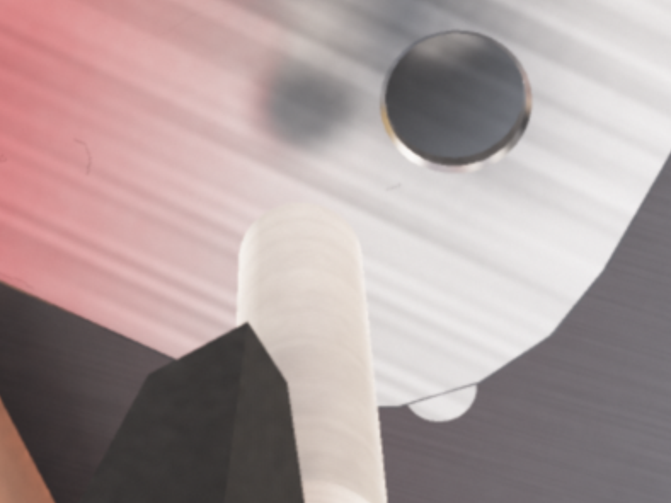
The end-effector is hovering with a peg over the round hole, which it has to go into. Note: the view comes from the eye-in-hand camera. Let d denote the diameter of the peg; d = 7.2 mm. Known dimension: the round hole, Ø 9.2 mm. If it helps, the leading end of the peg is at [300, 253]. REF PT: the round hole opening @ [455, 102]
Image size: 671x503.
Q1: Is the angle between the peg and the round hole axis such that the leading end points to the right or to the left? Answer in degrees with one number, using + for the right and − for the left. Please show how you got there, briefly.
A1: Leading end at [300, 253]
20 mm back along its center line: [305, 435]
If it were straight, that would be at [296, 435]
The difference has a component of 9.5 px to the right
At about 20.42 px/mm, that's 9.5 / 20.42 = 0.5 mm
Its back end leans asin(0.5 / 20) = 1° that way, so its leading end points to the left
Answer: -1

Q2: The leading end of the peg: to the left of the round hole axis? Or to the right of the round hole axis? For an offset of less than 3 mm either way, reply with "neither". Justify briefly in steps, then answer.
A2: Leading end at [300, 253], round hole at [455, 102]
Gap along the axis ≈ 11.4 mm
Pushed straight in, it lands at [302, 176]
Its miss has a component of 159.1 px to the left
Scale that way ≈ 15.39 px/mm
Offset = 159.1 / 15.39 = 10.3 mm
Answer: Left

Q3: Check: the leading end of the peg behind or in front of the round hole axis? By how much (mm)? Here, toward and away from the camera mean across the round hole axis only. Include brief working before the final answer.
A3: Leading end at [300, 253], round hole at [455, 102]
Gap along the axis ≈ 11.4 mm
Pushed straight in, it lands at [302, 176]
Its miss has a component of 62.7 px away from the viewer
Scale that way ≈ 14.41 px/mm
Offset = 62.7 / 14.41 = 4.4 mm
Answer: 4.4 mm behind

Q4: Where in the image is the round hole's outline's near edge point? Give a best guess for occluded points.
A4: [451, 35]

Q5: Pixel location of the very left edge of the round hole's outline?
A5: [385, 107]

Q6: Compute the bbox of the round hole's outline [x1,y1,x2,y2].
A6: [385, 35, 526, 168]

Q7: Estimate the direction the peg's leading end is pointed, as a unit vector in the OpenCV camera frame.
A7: [0.00, -0.24, 0.97]

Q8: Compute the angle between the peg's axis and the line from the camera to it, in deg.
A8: 26
